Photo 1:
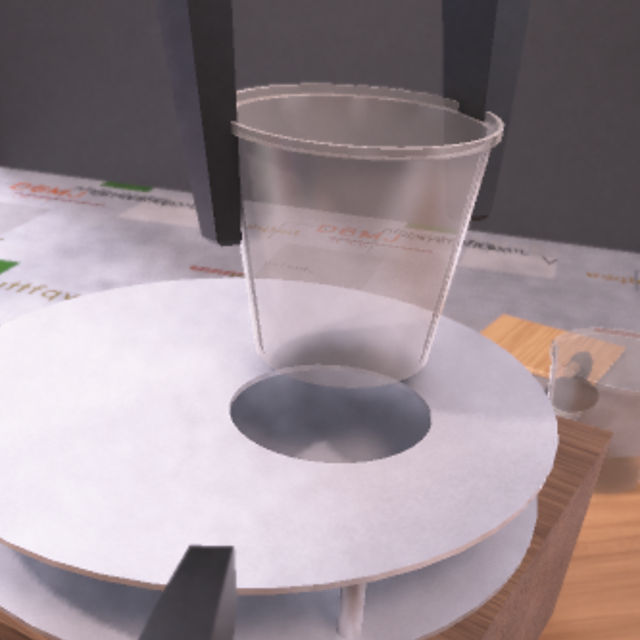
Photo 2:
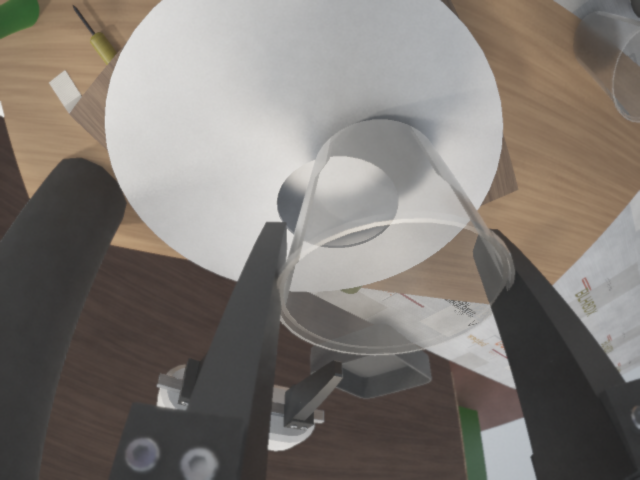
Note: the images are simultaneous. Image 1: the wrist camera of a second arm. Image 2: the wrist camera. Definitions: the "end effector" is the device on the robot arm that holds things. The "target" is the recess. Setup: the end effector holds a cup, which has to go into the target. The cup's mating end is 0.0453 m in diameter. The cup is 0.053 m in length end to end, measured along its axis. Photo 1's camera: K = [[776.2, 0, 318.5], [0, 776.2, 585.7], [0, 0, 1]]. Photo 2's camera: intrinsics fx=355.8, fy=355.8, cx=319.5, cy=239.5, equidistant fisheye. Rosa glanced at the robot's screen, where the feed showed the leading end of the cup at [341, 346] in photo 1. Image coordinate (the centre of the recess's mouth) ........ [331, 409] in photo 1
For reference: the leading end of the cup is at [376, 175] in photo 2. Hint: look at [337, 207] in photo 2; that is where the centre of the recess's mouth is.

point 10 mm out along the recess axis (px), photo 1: [333, 370]
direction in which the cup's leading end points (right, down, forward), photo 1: [-0.05, 0.74, 0.67]
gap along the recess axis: 5 mm
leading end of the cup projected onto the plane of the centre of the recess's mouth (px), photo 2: [375, 166]
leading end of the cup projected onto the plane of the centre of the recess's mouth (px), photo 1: [340, 366]

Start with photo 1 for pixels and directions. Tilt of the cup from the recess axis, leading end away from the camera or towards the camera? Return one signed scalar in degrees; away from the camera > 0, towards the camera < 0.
1
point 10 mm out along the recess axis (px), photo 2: [338, 225]
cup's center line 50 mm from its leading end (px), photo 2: [395, 295]

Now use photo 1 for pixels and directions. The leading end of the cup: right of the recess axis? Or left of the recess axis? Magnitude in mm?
right, 2 mm

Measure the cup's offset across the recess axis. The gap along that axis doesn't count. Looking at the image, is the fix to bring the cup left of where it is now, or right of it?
The fix is to bring it left.

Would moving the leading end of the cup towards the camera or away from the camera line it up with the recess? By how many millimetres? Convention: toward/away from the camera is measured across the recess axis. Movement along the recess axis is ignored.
towards, 24 mm

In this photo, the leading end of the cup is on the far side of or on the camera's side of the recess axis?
far side
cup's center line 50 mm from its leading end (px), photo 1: [357, 129]

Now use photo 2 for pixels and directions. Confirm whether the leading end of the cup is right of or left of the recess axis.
right

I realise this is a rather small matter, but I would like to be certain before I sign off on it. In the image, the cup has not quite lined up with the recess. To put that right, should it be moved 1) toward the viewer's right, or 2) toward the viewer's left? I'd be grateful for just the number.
2
